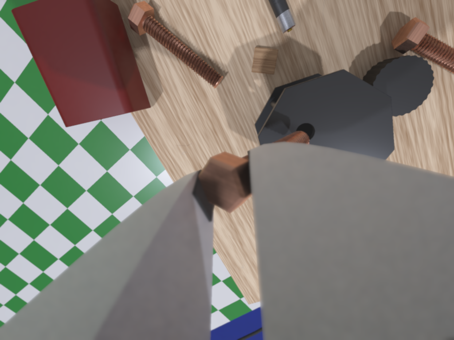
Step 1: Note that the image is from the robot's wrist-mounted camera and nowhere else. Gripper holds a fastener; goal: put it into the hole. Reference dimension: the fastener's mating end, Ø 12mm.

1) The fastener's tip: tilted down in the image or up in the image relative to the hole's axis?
Up

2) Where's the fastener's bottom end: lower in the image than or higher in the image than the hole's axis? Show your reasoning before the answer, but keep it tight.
Tip at [300, 140], hole at [305, 132]
Gap along the axis ≈ 11.6 mm
Pushed straight in, it lands at [295, 136]
Its miss has a component of 3.8 px down in the image
Scale that way ≈ 1.52 px/mm
Offset = 3.8 / 1.52 = 2.5 mm
=> Lower

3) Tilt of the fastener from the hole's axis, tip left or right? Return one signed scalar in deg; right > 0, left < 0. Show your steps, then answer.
Tip at [300, 140]
50 mm back along its center line: [259, 163]
If it were straight, that would be at [329, 169]
The difference has a component of 65.9 px left
At about 2.41 px/mm, that's 65.9 / 2.41 = 27.3 mm
Its rear end leans asin(27.3 / 50) = 33° that way, so its tip points right
=> 33
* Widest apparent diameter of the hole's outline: 20 px
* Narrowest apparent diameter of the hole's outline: 18 px
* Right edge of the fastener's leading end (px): [309, 141]
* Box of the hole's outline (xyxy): [295, 122, 314, 141]
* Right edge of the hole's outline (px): [314, 132]
